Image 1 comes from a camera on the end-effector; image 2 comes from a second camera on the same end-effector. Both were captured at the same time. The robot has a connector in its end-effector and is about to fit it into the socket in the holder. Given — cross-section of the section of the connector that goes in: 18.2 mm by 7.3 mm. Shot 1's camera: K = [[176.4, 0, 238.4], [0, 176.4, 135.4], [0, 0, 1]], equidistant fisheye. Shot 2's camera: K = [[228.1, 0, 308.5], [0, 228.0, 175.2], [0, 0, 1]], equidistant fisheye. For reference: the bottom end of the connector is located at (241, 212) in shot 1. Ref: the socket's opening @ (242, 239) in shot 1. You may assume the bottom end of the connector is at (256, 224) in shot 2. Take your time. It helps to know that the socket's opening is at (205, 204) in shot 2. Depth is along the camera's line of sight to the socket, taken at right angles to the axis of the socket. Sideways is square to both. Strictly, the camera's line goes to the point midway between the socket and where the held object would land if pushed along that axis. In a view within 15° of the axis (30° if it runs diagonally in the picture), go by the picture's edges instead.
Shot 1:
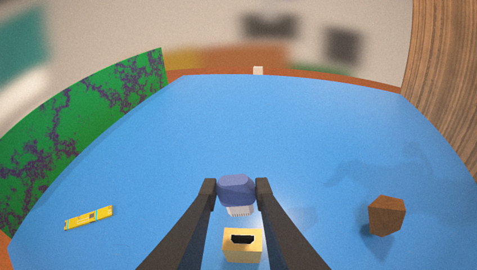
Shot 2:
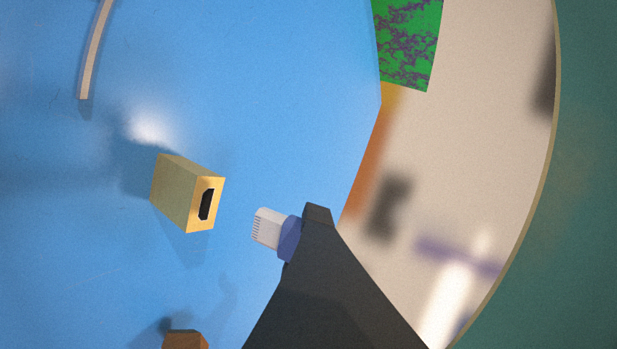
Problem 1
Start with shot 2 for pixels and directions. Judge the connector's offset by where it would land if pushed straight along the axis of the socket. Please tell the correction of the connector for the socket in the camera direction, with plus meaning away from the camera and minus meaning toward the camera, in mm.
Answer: -9 mm
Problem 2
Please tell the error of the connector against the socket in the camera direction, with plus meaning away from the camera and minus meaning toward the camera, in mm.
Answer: +9 mm
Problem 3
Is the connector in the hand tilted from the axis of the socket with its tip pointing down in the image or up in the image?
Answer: down
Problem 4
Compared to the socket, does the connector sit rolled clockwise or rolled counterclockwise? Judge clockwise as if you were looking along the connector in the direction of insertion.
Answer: counterclockwise
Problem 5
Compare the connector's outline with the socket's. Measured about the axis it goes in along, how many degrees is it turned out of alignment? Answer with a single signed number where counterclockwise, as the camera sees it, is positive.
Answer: +5 degrees
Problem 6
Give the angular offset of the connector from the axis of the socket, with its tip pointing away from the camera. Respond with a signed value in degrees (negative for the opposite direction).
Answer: 3
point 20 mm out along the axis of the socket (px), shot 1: (241, 229)
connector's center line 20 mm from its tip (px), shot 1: (237, 196)
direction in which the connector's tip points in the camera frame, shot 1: [0.13, 0.80, 0.59]
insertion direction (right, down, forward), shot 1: [0.06, 0.81, 0.58]
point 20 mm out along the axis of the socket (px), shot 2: (231, 220)
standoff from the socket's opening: 28 mm
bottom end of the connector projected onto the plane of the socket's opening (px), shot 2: (219, 203)
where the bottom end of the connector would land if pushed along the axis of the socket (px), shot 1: (242, 228)
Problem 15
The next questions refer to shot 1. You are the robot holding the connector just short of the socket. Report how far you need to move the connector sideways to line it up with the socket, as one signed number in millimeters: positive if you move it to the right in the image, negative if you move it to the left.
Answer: -1 mm
